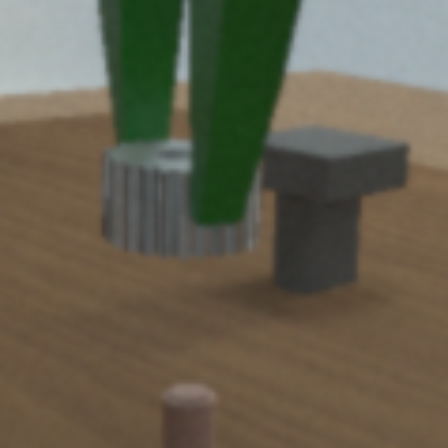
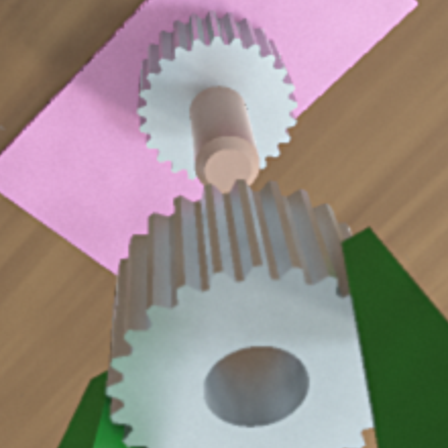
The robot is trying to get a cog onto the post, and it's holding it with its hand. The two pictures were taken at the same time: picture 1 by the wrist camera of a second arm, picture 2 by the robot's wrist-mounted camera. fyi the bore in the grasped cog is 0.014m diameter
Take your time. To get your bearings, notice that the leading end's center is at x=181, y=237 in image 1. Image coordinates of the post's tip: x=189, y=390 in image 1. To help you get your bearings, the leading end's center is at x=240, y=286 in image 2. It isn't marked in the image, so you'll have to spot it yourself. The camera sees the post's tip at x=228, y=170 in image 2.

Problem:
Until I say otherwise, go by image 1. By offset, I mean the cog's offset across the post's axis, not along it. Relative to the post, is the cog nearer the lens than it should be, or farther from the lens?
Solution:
Nearer

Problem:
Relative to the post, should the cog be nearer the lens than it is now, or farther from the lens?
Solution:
Farther

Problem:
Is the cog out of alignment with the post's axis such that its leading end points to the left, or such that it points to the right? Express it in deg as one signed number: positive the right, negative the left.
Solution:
-1

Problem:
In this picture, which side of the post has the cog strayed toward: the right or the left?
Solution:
It has strayed toward the left.

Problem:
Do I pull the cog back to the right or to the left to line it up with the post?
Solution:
right

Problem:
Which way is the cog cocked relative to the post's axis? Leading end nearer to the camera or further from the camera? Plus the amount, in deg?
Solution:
0 degrees

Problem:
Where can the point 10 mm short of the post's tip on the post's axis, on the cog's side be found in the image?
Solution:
x=189, y=354

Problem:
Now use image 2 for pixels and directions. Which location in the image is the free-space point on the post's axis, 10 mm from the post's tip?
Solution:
x=232, y=195

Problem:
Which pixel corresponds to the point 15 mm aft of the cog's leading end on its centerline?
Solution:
x=251, y=356

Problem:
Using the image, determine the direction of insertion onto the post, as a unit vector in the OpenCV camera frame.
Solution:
[-0.09, -0.40, 0.91]

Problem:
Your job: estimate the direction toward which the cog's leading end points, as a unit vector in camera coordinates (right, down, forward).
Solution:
[-0.09, -0.41, 0.91]

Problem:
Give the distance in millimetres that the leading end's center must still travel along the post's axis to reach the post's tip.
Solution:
41.2 mm

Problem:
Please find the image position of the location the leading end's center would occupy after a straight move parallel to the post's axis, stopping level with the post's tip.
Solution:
x=220, y=160

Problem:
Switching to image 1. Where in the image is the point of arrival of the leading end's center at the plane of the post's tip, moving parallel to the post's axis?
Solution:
x=179, y=391

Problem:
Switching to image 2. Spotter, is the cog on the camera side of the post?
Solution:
Yes

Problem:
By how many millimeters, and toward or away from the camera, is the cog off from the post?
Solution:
2.4 mm toward the camera.
